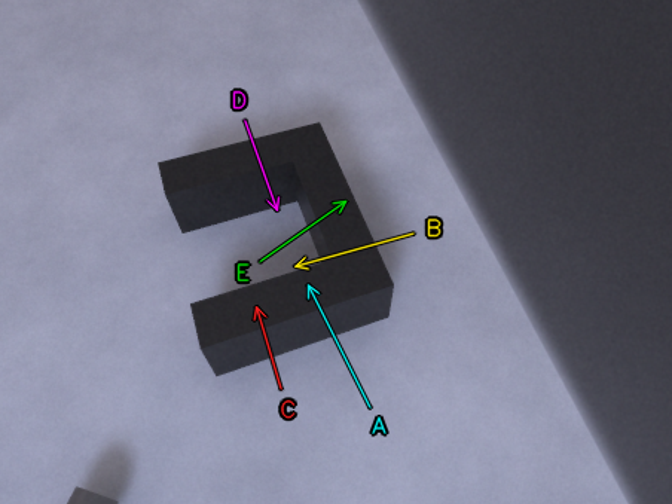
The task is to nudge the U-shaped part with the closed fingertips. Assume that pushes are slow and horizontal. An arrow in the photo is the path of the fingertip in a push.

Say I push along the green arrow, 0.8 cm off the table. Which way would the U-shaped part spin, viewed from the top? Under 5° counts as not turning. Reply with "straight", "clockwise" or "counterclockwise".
straight
